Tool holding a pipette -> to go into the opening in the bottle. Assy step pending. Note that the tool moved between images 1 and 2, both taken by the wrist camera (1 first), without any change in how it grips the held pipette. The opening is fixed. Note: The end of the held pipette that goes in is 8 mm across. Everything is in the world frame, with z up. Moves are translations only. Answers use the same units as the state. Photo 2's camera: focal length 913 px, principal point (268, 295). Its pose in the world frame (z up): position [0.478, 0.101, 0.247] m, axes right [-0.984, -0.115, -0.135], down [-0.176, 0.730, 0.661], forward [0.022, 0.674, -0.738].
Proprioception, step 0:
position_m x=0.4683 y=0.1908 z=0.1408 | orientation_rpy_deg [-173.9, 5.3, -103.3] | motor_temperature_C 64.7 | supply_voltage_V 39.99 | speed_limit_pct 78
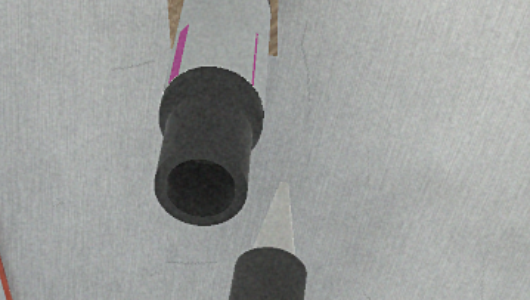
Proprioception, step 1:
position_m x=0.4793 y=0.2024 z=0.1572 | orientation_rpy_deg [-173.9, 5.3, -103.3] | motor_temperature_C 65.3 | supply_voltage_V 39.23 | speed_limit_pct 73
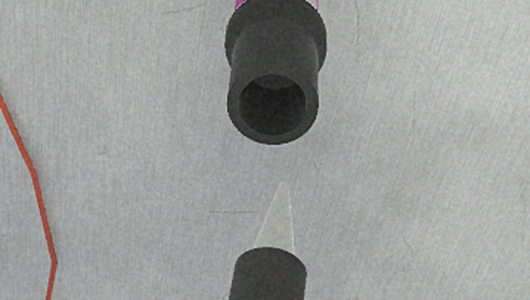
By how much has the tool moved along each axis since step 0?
x=0.0110 y=0.0116 z=0.0164
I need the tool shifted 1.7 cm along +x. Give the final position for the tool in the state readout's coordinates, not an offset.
x=0.4963 y=0.2024 z=0.1572
